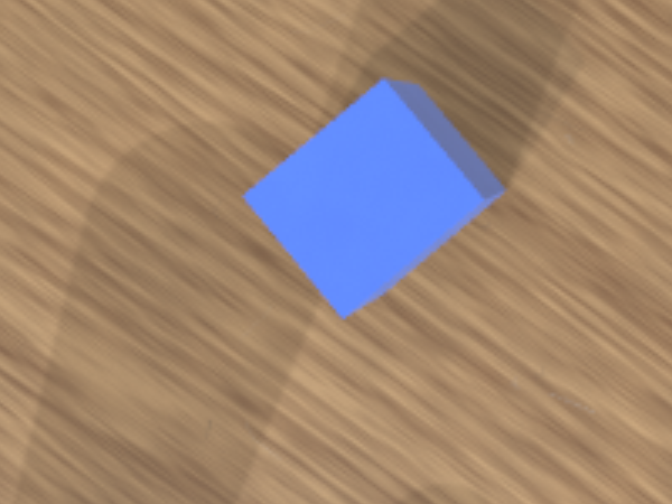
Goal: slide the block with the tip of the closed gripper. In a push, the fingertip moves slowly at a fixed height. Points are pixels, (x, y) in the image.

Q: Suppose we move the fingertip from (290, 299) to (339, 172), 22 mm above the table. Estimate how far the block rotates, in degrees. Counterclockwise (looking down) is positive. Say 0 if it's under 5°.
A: -38
